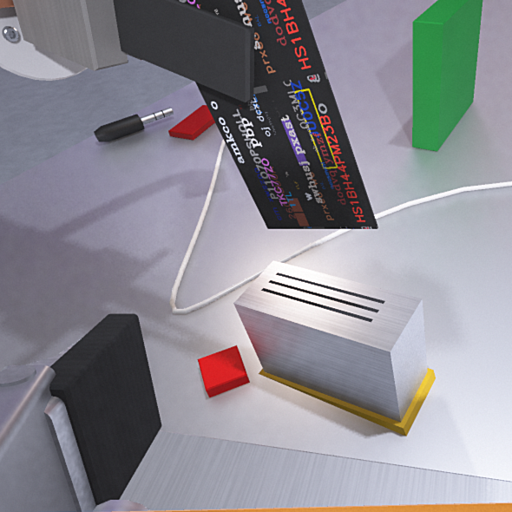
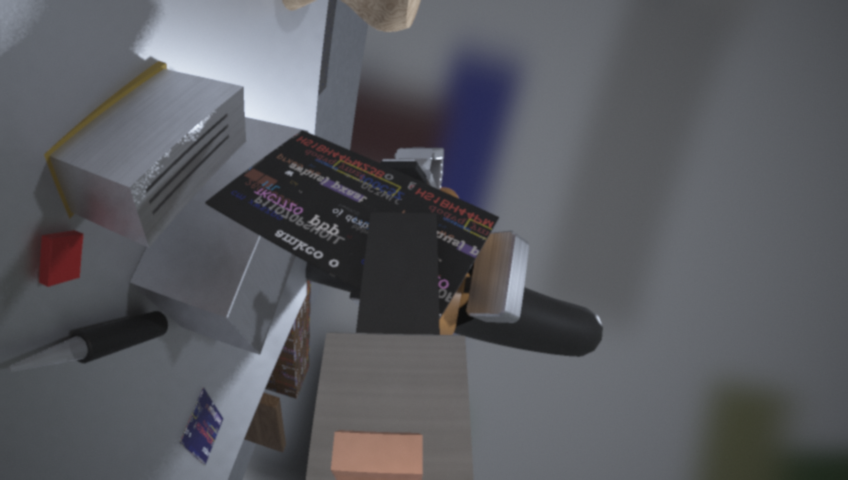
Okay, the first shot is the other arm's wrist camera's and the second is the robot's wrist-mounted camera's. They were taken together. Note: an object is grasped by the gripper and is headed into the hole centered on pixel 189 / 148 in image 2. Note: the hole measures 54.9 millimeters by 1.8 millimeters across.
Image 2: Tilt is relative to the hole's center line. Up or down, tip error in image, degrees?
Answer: Up 7.2°

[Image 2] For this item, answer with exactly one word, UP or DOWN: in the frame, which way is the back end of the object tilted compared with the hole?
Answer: DOWN

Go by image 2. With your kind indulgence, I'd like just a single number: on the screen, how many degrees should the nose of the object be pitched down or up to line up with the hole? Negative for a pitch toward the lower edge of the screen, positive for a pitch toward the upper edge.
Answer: -7.2°

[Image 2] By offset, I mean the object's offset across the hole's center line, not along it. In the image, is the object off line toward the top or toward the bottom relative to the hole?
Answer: Toward the top

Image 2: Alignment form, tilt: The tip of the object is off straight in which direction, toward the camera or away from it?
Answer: The tip is off straight by 9.8° away from the camera.

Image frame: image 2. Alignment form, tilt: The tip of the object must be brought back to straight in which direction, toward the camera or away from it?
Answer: The tip must be brought back 9.8° toward the camera.

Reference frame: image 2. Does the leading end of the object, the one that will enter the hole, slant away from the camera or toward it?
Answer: away
